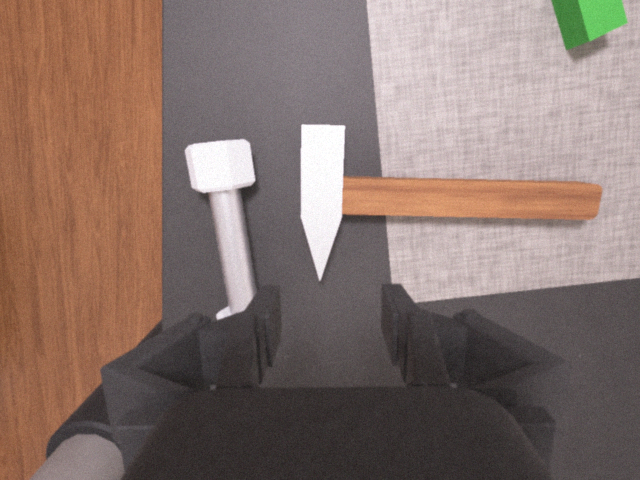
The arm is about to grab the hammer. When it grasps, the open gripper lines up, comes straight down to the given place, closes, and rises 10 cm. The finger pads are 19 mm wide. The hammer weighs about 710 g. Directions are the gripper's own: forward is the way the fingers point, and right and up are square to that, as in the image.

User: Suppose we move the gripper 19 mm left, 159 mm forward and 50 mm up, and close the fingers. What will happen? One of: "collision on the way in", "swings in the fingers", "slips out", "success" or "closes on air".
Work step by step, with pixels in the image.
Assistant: Open fingertips: (278, 162) and (330, 161)
Their height above the table: 10 mm
Way in: a finger hits the hammer at (330, 149).
Answer: collision on the way in

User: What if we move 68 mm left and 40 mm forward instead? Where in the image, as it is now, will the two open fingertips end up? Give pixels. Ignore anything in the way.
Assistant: (157, 276) and (235, 275)

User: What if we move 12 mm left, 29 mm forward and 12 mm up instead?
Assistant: (262, 258) and (348, 257)

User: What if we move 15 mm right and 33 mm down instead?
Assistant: (321, 378) and (416, 378)

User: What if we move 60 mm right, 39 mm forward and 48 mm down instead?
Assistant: (407, 359) and (484, 359)

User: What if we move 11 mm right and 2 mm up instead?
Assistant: (307, 303) and (408, 301)

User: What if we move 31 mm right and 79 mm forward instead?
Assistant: (348, 251) and (415, 250)

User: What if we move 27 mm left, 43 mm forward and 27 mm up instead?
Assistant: (235, 222) and (316, 220)

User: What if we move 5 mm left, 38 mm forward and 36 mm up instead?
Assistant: (277, 203) and (361, 202)
